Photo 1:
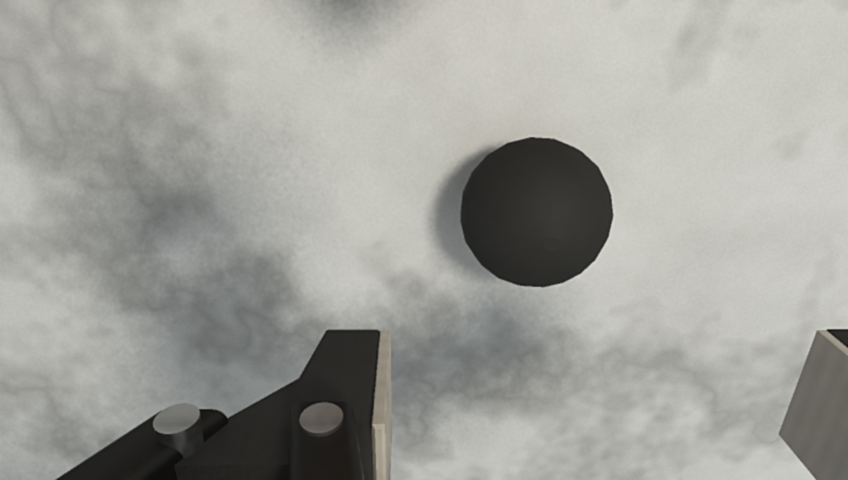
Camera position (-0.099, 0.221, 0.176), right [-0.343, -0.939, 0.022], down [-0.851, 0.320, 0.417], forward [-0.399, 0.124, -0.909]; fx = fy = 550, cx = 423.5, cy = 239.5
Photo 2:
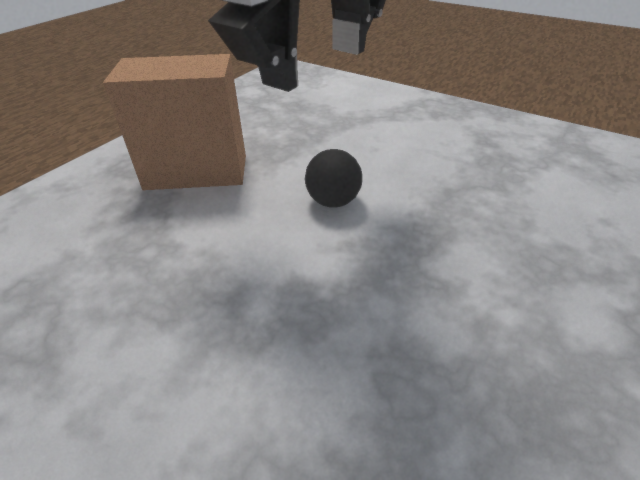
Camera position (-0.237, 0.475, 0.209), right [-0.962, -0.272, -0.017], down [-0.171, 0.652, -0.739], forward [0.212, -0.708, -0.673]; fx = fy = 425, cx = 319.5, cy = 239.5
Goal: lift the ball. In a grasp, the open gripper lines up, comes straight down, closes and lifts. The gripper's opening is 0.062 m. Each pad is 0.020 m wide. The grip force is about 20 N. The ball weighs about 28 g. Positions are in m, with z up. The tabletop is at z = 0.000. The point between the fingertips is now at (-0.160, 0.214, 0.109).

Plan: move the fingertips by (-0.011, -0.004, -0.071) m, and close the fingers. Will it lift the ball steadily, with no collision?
No

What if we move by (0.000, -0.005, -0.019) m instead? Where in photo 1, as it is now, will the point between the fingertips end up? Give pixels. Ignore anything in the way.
(587, 307)

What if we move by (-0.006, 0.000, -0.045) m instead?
(541, 276)

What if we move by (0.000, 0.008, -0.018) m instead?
(521, 332)

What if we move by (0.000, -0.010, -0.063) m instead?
(557, 211)

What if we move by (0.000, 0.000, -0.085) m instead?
(506, 193)
